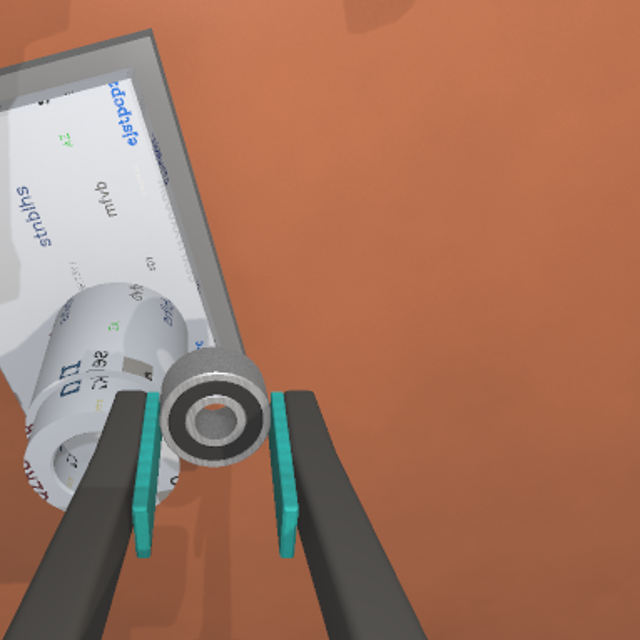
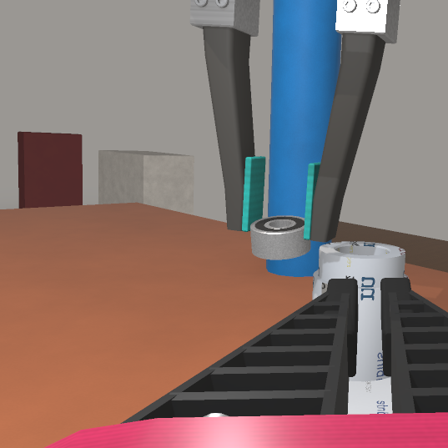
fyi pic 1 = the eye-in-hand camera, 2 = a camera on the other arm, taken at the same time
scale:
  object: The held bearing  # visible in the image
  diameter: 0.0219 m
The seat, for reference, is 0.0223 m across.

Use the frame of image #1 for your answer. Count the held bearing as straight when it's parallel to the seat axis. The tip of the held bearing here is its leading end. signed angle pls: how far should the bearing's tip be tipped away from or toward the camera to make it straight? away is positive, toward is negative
-10°
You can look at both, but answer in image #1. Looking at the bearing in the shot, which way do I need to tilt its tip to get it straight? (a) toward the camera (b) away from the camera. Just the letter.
a
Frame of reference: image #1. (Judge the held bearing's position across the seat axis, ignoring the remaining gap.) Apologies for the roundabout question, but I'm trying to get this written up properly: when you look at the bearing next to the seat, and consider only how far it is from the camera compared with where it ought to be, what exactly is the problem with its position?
It's too close to the camera
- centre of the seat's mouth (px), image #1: [102, 468]
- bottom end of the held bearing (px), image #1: [213, 393]
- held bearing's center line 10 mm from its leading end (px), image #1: [215, 421]
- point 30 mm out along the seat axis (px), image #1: [84, 595]
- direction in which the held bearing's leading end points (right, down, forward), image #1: [-0.05, -0.34, 0.94]
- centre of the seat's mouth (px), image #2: [362, 249]
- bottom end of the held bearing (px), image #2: [281, 249]
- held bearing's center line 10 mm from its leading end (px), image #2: [280, 223]
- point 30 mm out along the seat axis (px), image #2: [366, 176]
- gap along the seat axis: 2.0 mm
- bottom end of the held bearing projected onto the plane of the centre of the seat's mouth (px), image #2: [281, 254]
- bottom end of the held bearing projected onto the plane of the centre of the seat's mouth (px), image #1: [212, 386]
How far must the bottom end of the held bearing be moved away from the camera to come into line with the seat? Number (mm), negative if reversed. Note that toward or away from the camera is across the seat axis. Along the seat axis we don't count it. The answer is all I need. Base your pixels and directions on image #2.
14.9
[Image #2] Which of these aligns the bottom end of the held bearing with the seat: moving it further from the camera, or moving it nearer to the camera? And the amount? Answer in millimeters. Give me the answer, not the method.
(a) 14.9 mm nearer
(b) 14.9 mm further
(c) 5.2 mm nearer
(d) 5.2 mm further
b
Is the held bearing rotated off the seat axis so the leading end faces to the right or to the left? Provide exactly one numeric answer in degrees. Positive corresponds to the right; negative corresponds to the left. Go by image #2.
4
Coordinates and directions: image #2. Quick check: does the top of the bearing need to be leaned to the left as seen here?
No.
